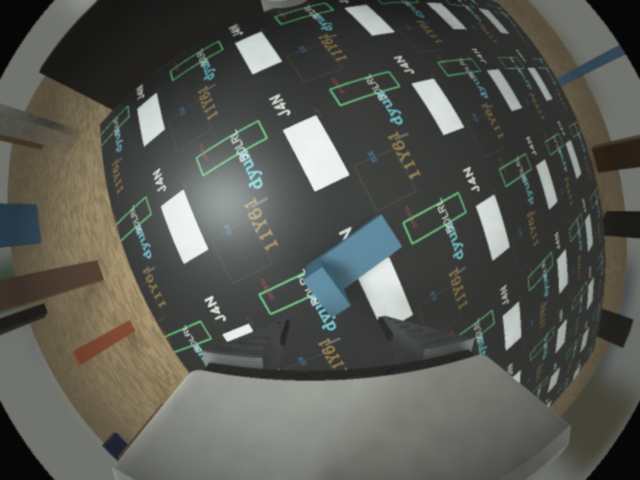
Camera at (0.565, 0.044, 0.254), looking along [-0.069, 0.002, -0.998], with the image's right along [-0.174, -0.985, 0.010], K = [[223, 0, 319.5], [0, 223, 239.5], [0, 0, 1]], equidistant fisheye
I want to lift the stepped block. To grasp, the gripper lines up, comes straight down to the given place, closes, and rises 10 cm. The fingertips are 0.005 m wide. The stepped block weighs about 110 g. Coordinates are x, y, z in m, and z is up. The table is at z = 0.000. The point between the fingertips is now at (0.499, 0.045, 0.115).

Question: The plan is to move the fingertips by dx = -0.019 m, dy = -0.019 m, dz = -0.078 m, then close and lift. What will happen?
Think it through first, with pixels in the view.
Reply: Open fingertips: (321, 304) and (378, 301)
Their height above the table: 0.037 m
Way in: clear.
The fingers overlap it by 0.033 m from their tips.
They meet a corner or a slope.
That's too steep for friction to hold.
Answer: It slips out as the fingers close.

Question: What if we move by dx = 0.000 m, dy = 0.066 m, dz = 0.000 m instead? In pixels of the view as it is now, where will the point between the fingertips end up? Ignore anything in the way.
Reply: (243, 333)

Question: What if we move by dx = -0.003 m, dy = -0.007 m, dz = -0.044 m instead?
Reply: (338, 302)

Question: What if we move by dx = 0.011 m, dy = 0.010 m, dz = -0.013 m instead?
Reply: (316, 302)

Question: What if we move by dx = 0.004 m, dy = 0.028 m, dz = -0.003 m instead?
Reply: (292, 321)

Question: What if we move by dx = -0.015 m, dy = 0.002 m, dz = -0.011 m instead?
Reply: (333, 333)

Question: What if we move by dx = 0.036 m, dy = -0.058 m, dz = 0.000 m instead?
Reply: (410, 255)

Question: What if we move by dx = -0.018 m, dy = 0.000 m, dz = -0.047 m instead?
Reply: (333, 317)

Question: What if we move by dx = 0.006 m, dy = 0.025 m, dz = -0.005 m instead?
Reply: (297, 316)
